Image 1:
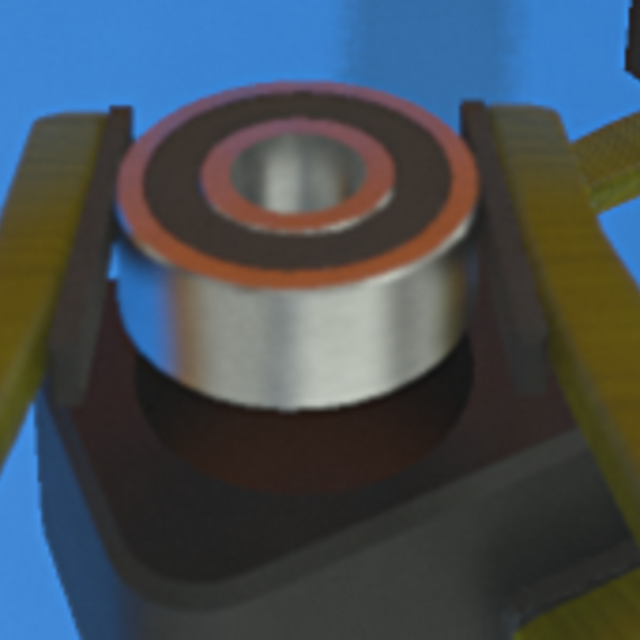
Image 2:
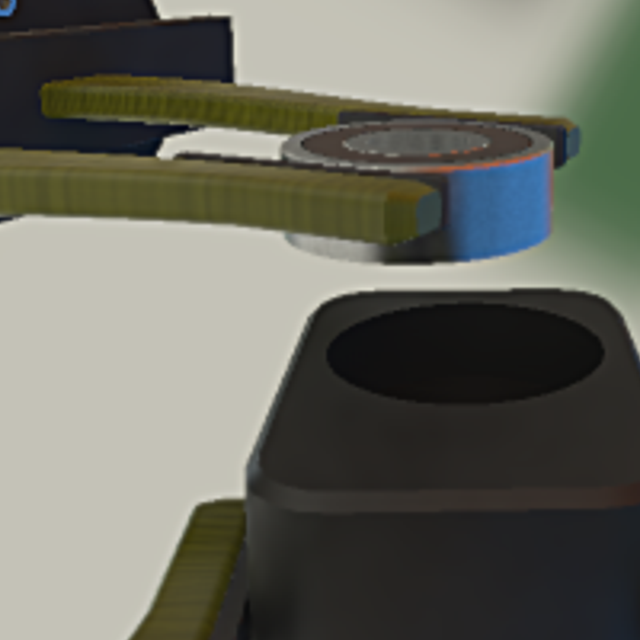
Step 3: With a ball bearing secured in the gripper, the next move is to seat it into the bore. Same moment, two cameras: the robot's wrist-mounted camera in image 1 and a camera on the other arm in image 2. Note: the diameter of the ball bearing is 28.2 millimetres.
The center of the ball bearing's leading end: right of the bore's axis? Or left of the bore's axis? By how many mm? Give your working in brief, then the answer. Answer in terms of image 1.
Leading end at (298, 273), bore at (304, 355)
Gap along the axis ≈ 12.4 mm
Pushed straight in, it lands at (299, 404)
Its miss has a component of 5.3 px left
Scale that way ≈ 11.93 px/mm
Offset = 5.3 / 11.93 = 0.4 mm
Answer: 0.4 mm left
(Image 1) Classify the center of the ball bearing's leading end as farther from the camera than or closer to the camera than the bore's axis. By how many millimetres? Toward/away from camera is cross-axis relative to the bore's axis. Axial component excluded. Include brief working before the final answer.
Image 1: leading end at (298, 273), bore at (304, 355)
Image 2: leading end at (419, 226), bore at (465, 347)
Let g be the gap along the axis, d the offset away from image 1's camera, and s the offset to the right in image 1
s ≈ -0.4 mm
In image 1 it looks 5.9 mm out along the axis: 0.76 g + 0.65 d = 5.9
In image 2 it looks 12.6 mm out along the axis: 0.93 g - 0.15 d - 0.32 s = 12.6
Solving: g = 12.5 mm, d = -5.6 mm
Answer: 5.6 mm closer
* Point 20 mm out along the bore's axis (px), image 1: (303, 148)
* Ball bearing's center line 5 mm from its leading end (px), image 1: (298, 218)
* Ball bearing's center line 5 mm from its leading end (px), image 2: (418, 180)
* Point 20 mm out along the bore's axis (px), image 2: (465, 161)
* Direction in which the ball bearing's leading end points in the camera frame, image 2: [0.00, 0.98, 0.19]
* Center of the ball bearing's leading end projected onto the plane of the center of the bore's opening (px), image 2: (420, 338)
